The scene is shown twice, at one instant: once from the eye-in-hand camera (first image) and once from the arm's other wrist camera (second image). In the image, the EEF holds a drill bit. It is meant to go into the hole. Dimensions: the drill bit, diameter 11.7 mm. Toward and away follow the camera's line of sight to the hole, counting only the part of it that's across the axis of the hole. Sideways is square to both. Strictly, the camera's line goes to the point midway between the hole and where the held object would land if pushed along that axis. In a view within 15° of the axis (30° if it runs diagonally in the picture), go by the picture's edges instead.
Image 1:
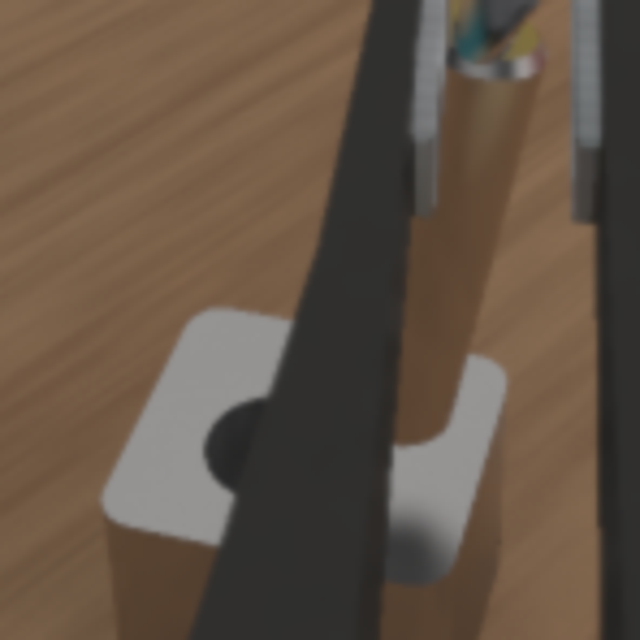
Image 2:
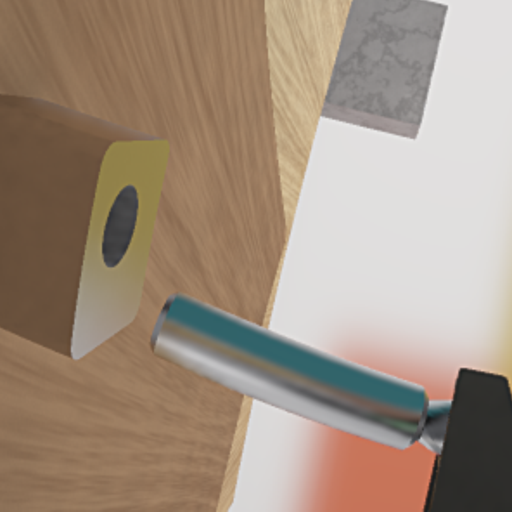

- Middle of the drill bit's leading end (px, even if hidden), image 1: [390, 410]
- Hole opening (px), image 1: [274, 447]
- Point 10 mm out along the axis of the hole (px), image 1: [271, 375]
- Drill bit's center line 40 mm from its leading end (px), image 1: [474, 73]
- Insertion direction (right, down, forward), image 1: [-0.01, 0.85, 0.53]
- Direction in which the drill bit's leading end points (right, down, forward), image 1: [-0.19, 0.86, 0.48]
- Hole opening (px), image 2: [120, 226]
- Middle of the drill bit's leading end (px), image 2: [160, 320]
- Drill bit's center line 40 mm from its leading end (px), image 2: [391, 411]
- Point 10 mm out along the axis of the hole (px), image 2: [176, 244]
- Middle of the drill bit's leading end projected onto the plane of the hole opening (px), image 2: [104, 300]
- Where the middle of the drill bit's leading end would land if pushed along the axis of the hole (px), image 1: [390, 484]
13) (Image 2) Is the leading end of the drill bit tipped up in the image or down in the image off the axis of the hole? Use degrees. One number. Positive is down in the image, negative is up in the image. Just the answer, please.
-7
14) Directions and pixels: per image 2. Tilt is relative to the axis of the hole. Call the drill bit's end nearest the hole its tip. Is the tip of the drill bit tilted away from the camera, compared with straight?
No
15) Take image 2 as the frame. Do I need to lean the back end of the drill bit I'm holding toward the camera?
Yes.
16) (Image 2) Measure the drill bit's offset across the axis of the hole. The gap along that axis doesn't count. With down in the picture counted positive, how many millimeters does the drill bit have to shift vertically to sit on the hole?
-13 mm
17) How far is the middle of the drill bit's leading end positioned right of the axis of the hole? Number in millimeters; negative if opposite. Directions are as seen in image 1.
12
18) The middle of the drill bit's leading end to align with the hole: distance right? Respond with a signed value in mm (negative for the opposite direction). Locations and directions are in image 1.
-12
